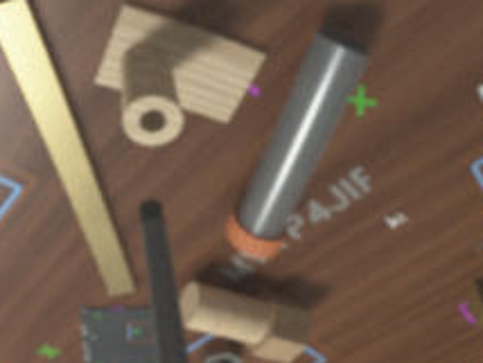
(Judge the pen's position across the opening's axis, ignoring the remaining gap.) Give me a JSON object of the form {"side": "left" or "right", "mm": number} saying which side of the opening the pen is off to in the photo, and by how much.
{"side": "left", "mm": 3.6}
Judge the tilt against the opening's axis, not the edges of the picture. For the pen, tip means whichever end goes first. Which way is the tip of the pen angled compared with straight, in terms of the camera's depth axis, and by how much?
Away from the camera, 5°
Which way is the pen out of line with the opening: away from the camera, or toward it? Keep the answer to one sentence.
It is out of line away from the camera.
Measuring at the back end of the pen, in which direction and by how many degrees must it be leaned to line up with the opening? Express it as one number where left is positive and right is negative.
+3°
